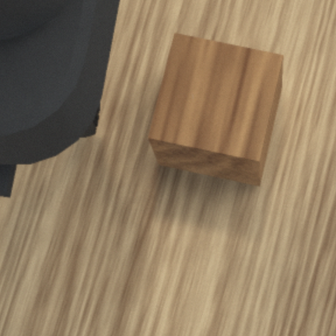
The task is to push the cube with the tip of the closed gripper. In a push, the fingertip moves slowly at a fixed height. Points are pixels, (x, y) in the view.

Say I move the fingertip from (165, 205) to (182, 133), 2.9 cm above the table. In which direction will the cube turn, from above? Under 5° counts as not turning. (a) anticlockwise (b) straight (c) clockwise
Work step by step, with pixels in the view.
In the view, it goes mostly up.
The center of mass is at (218, 112). Projected to the push's height, it's at (217, 103).
The push's line passes left of the center of mass.
Pushing up, left of the center of mass, turns it clockwise.
Answer: c
